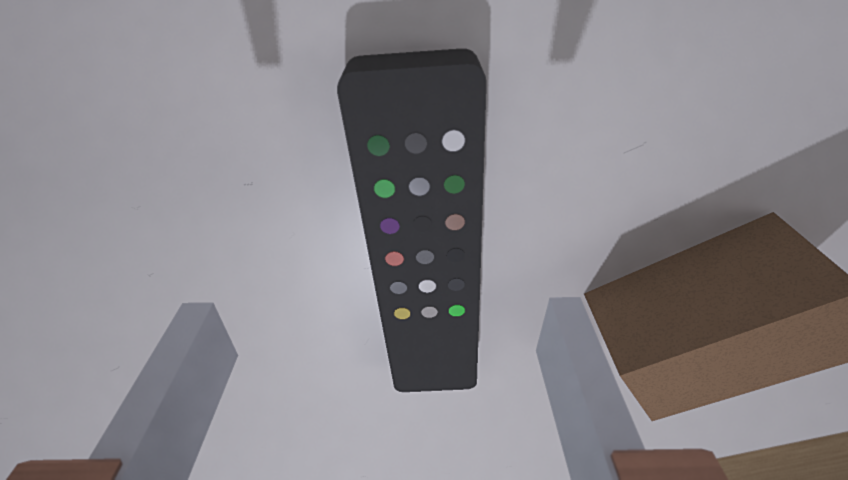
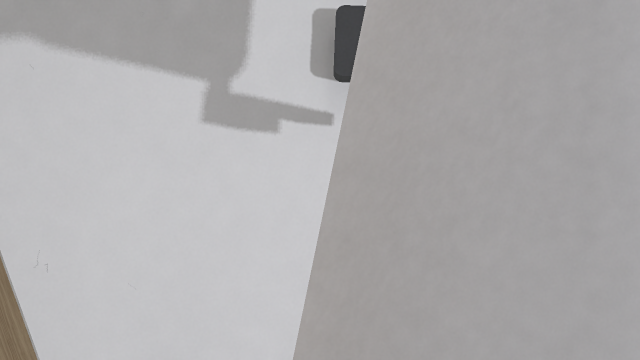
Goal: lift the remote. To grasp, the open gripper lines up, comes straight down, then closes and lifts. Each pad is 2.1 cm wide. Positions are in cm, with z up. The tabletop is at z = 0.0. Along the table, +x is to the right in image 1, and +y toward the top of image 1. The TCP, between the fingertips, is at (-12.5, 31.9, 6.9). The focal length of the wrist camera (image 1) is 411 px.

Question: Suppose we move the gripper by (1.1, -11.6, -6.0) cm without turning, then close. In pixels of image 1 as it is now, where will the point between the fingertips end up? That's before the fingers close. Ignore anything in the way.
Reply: (424, 377)

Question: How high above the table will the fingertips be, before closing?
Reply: 0.9 cm

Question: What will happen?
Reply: It's held firmly, and lifts cleanly.

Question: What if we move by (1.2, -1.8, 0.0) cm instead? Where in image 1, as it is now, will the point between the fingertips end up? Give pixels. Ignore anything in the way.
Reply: (429, 366)

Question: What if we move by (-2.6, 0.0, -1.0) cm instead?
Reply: (294, 300)

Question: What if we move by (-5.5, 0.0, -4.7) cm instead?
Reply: (238, 223)

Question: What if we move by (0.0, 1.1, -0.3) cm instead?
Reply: (382, 290)

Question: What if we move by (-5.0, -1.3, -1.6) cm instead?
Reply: (231, 316)

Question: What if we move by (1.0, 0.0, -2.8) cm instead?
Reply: (420, 257)

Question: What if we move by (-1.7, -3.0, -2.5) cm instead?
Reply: (346, 326)
